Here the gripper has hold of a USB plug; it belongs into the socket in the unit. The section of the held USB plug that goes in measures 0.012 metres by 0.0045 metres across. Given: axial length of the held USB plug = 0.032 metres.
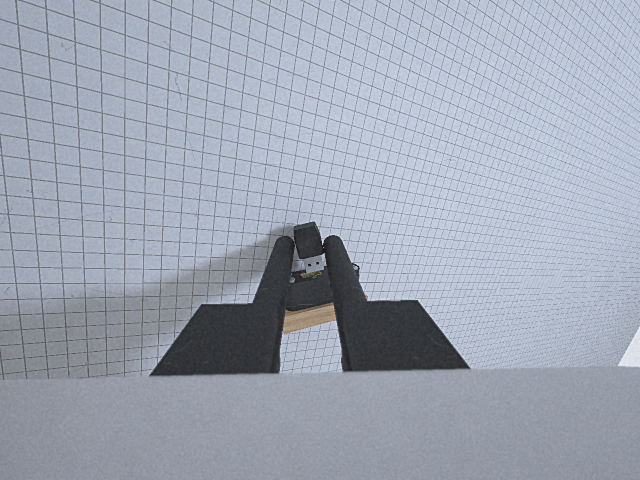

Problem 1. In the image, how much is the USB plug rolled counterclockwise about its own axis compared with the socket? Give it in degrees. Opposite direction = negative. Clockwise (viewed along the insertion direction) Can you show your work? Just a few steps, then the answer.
Across its tip, its midline runs from (306, 272) to (323, 268)
Matched to the socket, that would run from (306, 273) to (323, 266)
So it's rolled about 16° clockwise
Answer: -16
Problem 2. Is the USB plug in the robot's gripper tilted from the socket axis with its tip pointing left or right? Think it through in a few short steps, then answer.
Tip at (315, 270)
30 mm back along its center line: (305, 228)
If it were straight, that would be at (314, 226)
The difference has a component of 9.4 px left
At about 1.61 px/mm, that's 9.4 / 1.61 = 5.8 mm
Its tail end leans asin(5.8 / 30) = 11° that way, so its tip points right
Answer: right
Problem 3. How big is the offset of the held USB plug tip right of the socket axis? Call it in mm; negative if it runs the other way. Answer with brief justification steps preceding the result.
Tip at (315, 270), socket at (311, 274)
Gap along the axis ≈ 4.0 mm
Pushed straight in, it lands at (315, 275)
Its miss has a component of 3.9 px right
Scale that way ≈ 1.49 px/mm
Offset = 3.9 / 1.49 = 2.6 mm
Answer: 2.6
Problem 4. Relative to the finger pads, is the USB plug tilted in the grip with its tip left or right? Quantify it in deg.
11° right
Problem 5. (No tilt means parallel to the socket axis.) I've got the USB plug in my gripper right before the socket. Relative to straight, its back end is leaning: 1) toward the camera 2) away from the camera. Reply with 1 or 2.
1
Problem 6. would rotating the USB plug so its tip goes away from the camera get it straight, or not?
no
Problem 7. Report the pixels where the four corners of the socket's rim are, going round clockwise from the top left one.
(301, 274), (318, 270), (321, 274), (303, 277)
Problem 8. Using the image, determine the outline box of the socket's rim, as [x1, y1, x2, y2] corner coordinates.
[301, 270, 321, 277]
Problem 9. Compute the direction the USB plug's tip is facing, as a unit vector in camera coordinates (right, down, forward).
[0.21, 0.91, 0.36]
